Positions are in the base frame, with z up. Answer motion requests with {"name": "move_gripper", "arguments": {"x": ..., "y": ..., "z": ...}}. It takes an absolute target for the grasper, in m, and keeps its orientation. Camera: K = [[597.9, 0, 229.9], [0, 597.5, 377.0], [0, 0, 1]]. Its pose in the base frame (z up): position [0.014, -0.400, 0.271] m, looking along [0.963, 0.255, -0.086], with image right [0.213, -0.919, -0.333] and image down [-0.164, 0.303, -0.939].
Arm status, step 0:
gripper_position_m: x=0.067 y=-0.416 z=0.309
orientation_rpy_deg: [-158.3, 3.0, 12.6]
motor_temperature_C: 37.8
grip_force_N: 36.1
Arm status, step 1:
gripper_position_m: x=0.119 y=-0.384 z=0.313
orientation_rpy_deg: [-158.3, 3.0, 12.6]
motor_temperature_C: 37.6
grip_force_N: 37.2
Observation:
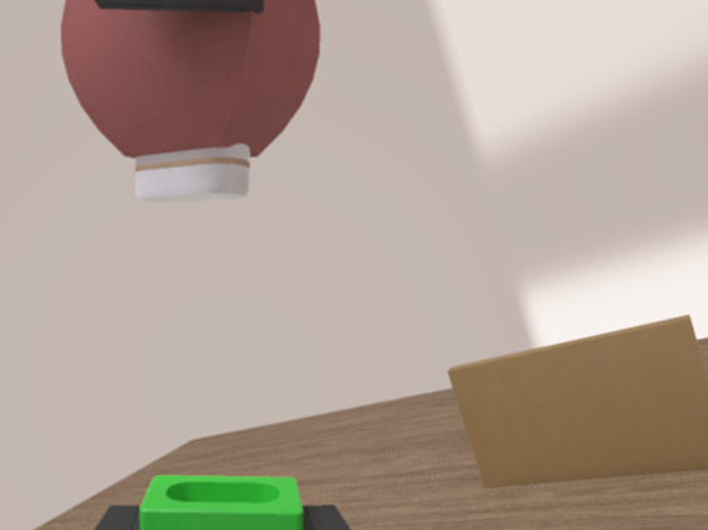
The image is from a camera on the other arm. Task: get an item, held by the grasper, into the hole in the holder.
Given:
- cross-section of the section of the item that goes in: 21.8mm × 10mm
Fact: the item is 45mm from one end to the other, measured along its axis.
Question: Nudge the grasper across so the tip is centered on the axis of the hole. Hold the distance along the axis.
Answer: {"name": "move_gripper", "arguments": {"x": 0.122, "y": -0.389, "z": 0.311}}
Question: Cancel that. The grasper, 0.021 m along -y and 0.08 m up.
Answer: {"name": "move_gripper", "arguments": {"x": 0.119, "y": -0.405, "z": 0.393}}
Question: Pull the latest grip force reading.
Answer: 37.2 N
